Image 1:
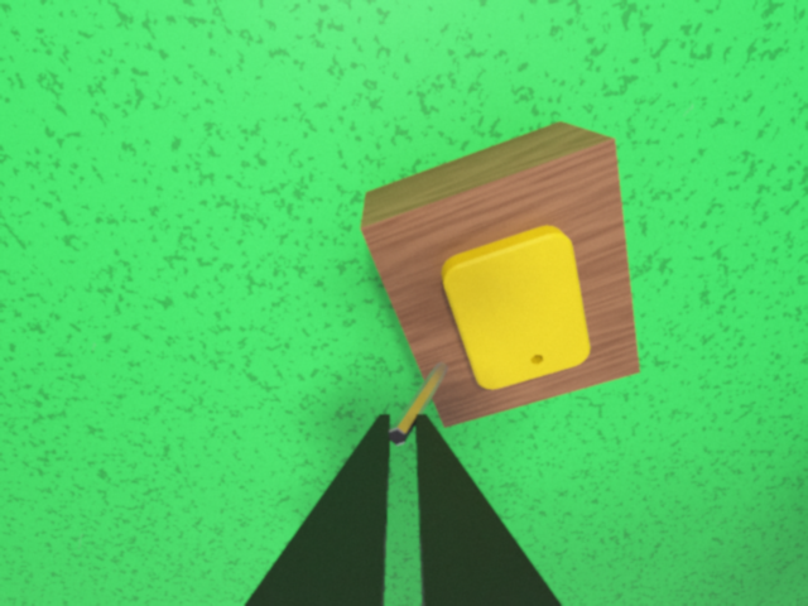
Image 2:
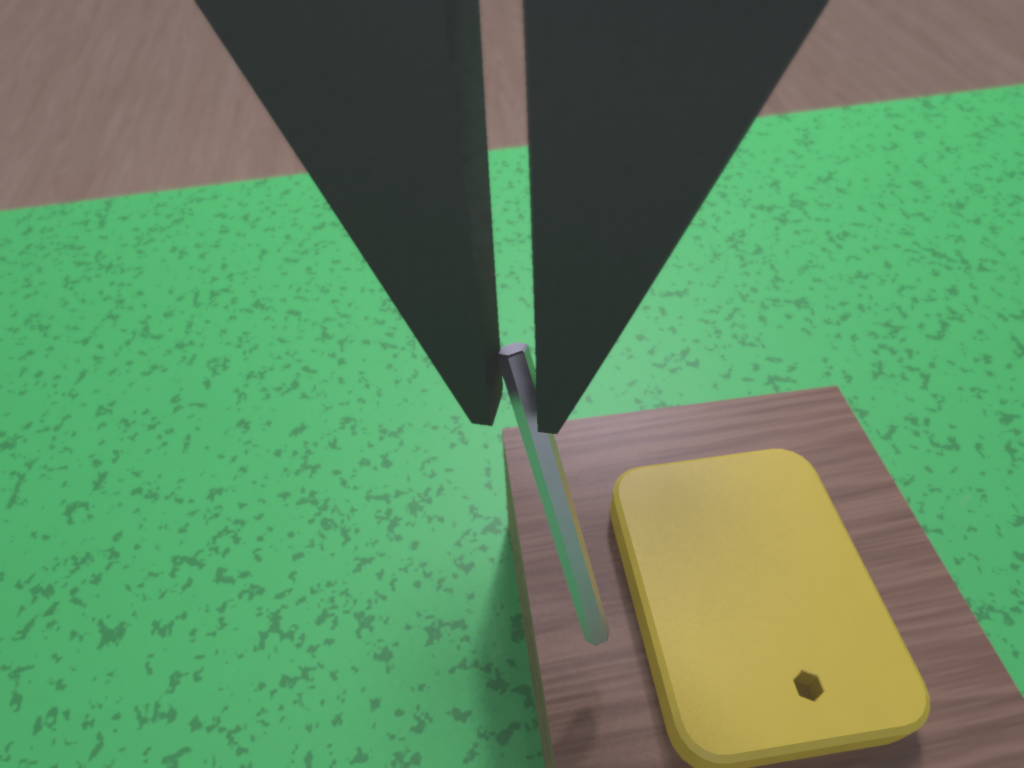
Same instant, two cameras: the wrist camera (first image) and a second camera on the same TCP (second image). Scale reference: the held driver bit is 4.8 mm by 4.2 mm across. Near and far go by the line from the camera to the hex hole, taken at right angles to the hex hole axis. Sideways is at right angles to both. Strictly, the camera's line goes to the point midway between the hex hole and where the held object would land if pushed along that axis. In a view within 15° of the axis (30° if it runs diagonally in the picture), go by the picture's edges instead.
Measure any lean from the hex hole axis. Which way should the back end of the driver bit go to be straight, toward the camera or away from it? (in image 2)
Toward the camera, by 10°.

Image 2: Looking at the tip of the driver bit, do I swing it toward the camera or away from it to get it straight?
Away

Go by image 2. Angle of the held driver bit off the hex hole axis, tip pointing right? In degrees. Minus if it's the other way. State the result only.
26

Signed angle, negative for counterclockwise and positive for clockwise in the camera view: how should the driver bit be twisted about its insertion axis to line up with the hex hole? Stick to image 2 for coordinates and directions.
-20°

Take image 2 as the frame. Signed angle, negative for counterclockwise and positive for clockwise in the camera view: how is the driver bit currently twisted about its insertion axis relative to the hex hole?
20°
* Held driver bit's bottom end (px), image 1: (441, 367)
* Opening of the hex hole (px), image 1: (537, 359)
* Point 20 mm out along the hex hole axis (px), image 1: (555, 395)
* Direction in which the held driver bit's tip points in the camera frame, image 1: [0.28, -0.13, 0.95]
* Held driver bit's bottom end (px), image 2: (597, 636)
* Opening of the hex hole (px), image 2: (808, 685)
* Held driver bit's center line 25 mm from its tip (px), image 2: (565, 527)
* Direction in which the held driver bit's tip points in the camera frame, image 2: [0.26, 0.87, 0.43]
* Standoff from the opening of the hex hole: 4 mm
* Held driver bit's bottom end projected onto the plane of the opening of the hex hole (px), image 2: (596, 643)
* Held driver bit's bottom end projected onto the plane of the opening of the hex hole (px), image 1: (440, 361)

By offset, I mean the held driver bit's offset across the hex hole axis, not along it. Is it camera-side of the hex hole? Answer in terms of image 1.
Yes.

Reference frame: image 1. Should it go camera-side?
No.
